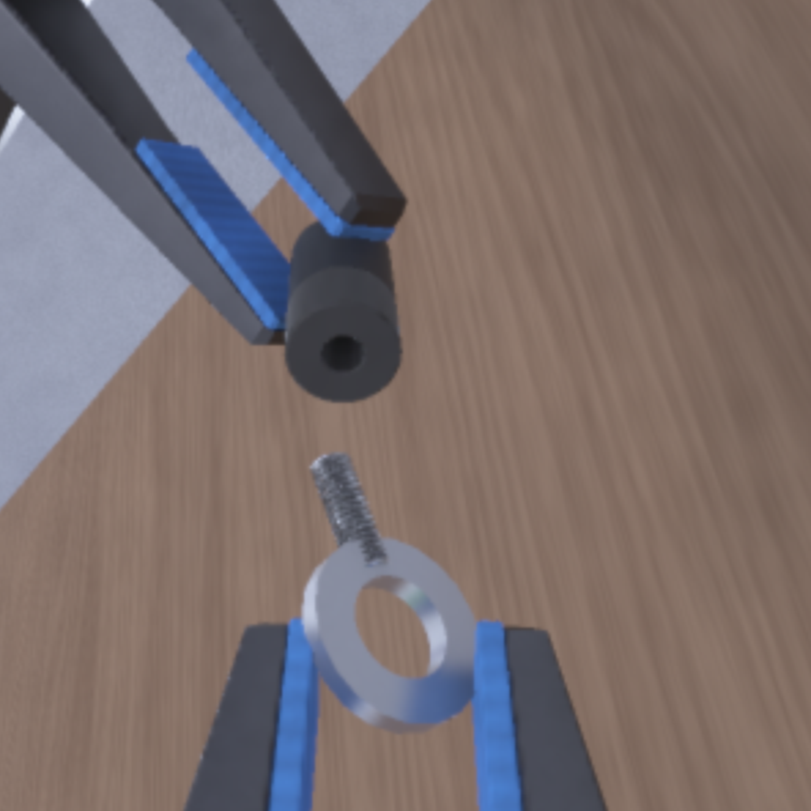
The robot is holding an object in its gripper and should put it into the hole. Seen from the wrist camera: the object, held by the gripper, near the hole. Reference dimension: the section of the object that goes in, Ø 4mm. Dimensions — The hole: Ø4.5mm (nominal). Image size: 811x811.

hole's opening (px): [343, 354]
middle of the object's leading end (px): [329, 462]
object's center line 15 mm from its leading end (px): [387, 614]
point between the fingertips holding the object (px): [395, 658]
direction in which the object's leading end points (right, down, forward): [-0.33, -0.80, 0.51]
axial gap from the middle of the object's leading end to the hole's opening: 18.8 mm
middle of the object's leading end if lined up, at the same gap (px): [345, 456]
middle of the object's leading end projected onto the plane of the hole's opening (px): [329, 359]
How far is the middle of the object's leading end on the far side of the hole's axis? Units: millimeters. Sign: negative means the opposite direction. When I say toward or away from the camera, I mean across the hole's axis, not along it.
0.6
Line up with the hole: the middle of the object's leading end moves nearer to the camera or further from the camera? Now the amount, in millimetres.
nearer, 0.6 mm
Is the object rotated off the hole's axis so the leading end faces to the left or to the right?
left
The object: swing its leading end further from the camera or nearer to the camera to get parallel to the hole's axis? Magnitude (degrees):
further, 30.0°
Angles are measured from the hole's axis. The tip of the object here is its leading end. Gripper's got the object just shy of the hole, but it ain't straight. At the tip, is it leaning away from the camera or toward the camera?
Toward
